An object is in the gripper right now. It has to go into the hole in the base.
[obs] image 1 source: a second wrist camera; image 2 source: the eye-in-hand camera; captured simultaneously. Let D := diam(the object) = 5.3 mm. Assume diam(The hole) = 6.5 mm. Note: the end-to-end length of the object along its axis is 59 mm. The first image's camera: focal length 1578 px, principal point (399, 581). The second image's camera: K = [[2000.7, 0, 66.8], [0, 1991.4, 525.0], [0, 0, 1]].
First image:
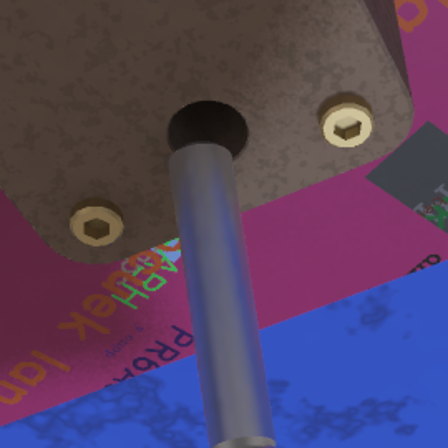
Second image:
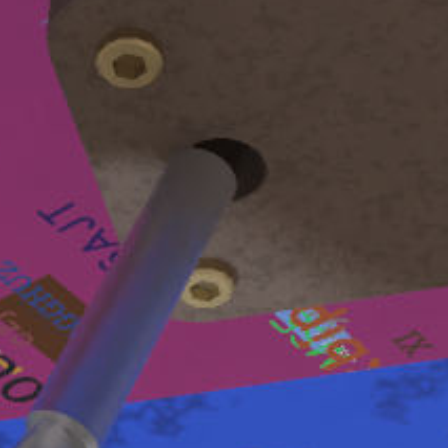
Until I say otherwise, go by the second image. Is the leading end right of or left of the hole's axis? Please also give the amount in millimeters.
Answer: left, 1 mm
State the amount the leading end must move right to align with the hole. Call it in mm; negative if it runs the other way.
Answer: 1
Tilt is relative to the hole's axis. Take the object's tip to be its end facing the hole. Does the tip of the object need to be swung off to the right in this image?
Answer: No.
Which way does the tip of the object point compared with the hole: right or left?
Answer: Right
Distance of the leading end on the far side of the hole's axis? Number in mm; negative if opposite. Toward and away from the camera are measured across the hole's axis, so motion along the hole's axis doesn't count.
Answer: -1
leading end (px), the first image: (199, 154)
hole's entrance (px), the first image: (208, 134)
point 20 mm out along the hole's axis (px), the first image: (220, 309)
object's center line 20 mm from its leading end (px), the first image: (233, 379)
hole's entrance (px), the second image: (220, 172)
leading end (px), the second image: (205, 171)
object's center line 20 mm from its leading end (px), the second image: (95, 372)
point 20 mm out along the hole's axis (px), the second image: (219, 388)
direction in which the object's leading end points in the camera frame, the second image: [0.40, -0.76, 0.51]
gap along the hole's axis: 1 mm
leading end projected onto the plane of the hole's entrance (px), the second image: (205, 162)
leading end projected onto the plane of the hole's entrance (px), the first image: (198, 147)
